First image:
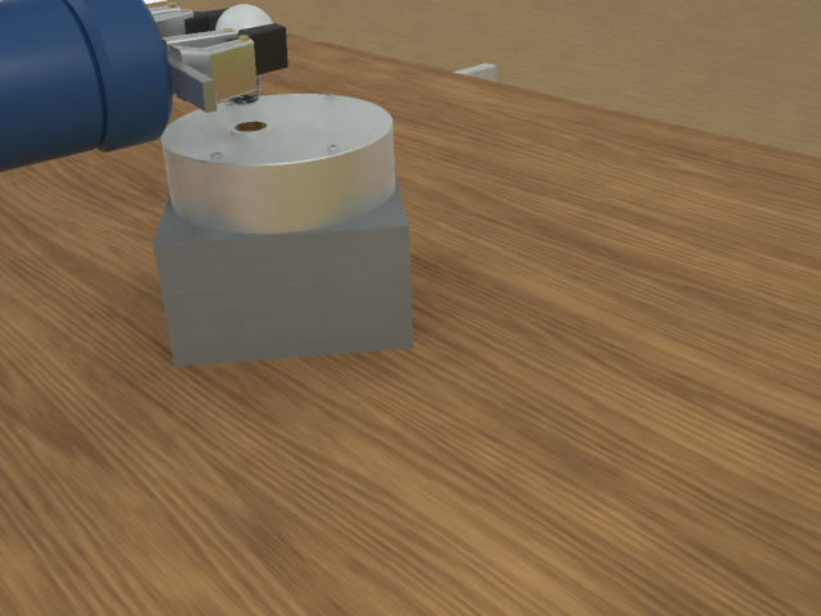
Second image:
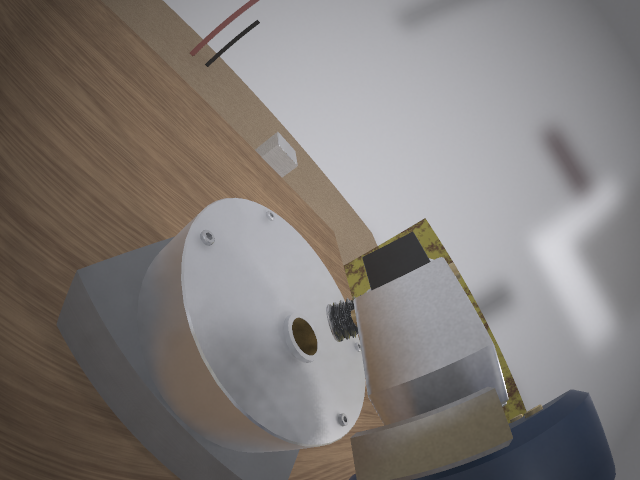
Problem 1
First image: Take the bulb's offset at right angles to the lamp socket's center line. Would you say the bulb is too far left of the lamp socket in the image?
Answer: Yes
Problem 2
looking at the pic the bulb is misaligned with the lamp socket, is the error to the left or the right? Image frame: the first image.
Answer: to the left
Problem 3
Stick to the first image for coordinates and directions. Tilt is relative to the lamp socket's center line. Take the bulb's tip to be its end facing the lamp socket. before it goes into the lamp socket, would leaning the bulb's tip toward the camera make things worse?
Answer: no
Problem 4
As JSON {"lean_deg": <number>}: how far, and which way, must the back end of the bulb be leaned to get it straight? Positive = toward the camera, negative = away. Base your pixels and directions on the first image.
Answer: {"lean_deg": -14}
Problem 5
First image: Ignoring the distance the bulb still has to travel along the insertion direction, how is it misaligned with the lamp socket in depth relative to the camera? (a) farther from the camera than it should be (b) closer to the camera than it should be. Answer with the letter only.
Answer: a
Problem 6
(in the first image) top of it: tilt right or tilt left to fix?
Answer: left
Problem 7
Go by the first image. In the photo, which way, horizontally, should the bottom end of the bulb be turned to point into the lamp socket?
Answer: Right
